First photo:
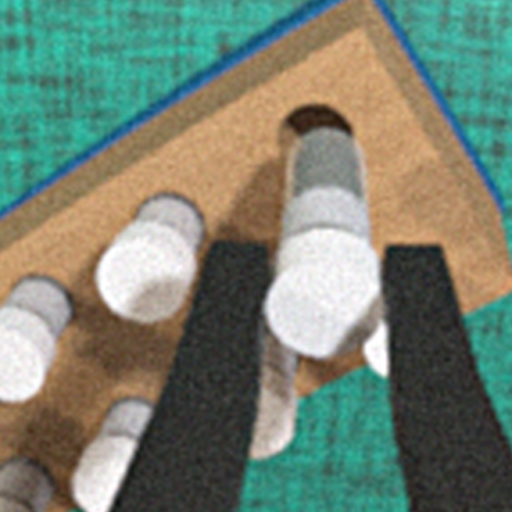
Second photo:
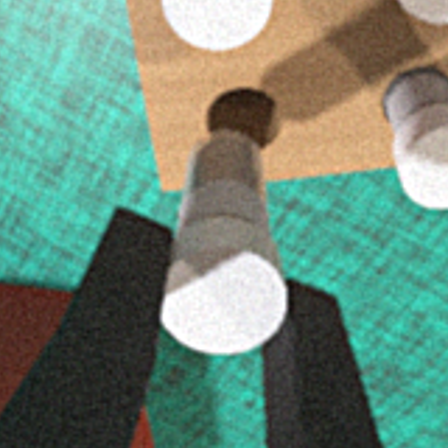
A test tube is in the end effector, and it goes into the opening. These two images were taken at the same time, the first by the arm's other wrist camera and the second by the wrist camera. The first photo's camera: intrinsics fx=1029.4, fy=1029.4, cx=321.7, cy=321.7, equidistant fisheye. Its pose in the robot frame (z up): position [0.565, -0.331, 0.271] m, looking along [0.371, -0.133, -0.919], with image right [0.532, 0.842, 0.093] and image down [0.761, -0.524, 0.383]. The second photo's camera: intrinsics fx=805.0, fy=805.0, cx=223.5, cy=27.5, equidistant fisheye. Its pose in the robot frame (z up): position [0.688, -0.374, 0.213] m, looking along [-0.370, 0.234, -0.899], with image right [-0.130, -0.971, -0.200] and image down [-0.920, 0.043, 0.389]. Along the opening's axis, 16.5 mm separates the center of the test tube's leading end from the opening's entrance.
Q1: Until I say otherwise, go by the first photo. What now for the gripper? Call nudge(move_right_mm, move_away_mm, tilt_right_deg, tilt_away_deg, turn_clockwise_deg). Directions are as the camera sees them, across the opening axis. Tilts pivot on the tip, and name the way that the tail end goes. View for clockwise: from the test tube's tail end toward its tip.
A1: nudge(-2.8, 2.0, -5, -7, 0)
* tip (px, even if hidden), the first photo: (326, 161)
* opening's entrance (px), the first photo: (315, 140)
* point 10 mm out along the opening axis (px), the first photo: (311, 156)
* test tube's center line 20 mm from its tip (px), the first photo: (326, 217)
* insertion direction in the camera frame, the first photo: [0.06, -0.47, 0.88]
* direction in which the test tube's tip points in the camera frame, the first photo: [0.01, -0.59, 0.81]
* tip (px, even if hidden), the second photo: (225, 164)
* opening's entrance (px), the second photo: (243, 121)
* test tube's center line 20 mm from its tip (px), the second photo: (224, 213)
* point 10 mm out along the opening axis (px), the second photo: (244, 146)
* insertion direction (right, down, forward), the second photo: [0.02, -0.37, 0.93]
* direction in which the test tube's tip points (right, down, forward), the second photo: [0.01, -0.24, 0.97]
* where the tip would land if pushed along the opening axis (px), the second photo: (226, 120)
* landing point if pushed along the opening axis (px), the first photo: (331, 133)
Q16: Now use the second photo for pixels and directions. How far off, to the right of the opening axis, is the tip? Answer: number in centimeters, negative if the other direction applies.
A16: -0.35
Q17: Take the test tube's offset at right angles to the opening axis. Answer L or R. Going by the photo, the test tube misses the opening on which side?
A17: L
